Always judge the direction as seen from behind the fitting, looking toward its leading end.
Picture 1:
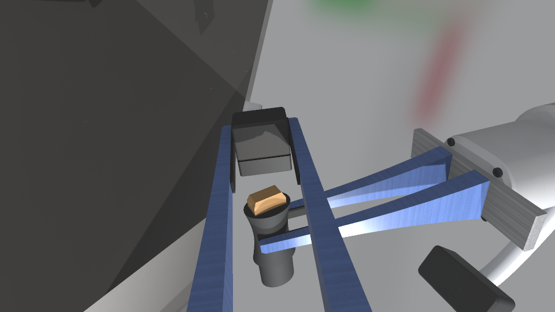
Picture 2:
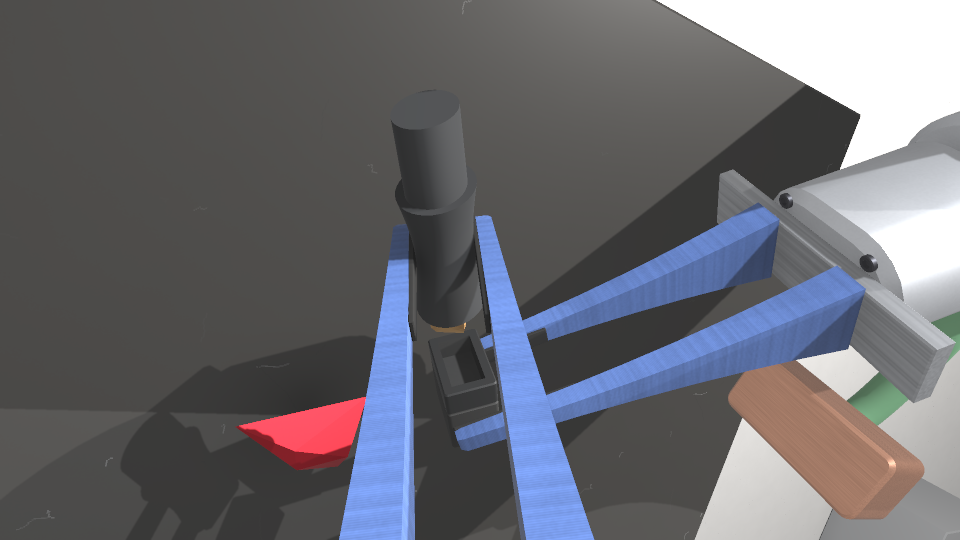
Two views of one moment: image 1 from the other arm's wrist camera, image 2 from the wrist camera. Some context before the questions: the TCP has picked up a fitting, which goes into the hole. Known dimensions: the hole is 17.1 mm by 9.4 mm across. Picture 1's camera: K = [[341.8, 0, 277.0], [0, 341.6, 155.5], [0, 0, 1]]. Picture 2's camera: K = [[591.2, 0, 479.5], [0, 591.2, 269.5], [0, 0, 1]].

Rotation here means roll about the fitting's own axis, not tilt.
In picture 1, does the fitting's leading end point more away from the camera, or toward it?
Toward
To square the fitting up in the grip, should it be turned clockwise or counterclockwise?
Counterclockwise
